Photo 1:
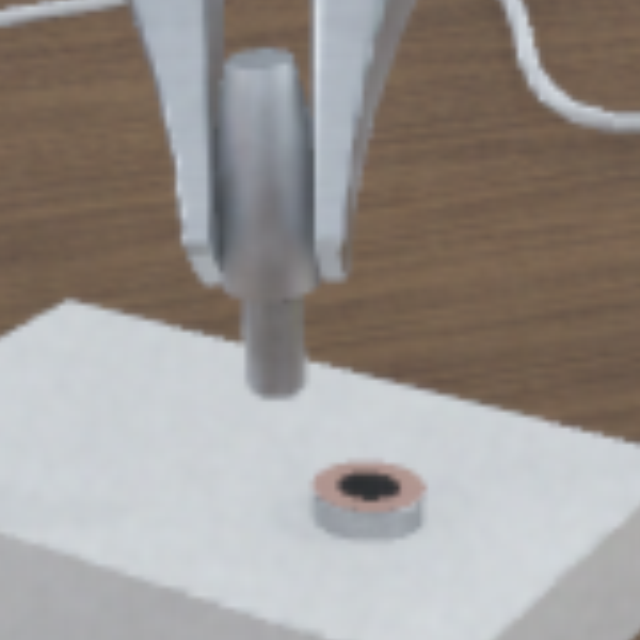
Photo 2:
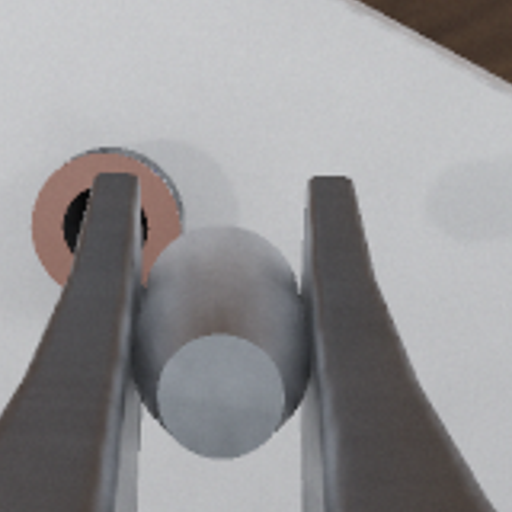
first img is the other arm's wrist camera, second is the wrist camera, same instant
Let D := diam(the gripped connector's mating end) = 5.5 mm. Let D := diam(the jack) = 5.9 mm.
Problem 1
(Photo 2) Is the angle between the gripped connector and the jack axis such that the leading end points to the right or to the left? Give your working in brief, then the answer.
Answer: Leading end at (222, 266)
30 mm back along its center line: (220, 386)
If it were straight, that would be at (178, 387)
The difference has a component of 42.3 px to the right
At about 21.31 px/mm, that's 42.3 / 21.31 = 2.0 mm
Its tail end leans asin(2.0 / 30) = 4° that way, so its leading end points to the left
Final answer: Left
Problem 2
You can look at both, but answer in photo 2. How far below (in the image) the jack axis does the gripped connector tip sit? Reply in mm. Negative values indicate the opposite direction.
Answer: 0.7
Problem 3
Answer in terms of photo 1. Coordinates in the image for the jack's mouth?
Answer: (368, 486)
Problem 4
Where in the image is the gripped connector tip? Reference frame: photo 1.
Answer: (277, 392)
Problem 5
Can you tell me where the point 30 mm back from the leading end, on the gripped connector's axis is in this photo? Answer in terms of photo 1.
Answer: (260, 79)
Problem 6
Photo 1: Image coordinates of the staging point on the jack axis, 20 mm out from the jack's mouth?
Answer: (376, 286)
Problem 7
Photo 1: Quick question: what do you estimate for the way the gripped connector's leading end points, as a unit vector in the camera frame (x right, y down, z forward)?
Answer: [0.10, 0.90, 0.42]
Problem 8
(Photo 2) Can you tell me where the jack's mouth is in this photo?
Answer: (105, 227)
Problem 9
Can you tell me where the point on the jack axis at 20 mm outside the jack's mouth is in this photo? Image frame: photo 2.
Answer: (59, 286)
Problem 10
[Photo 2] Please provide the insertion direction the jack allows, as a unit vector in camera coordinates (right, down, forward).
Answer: [0.13, -0.08, 0.99]
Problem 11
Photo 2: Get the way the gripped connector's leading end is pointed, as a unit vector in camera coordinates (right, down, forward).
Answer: [0.07, -0.07, 1.00]
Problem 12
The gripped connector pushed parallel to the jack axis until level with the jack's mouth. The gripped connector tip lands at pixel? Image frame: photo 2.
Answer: (230, 241)
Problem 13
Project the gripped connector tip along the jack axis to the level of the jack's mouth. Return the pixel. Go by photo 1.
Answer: (275, 478)
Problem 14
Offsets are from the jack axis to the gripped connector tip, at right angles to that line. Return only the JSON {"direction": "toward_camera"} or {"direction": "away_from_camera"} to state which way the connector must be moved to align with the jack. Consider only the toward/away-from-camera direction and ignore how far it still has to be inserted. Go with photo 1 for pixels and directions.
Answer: {"direction": "toward_camera"}
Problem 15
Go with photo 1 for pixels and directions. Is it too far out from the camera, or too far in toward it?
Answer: Too far out from the camera, 0.9 mm.
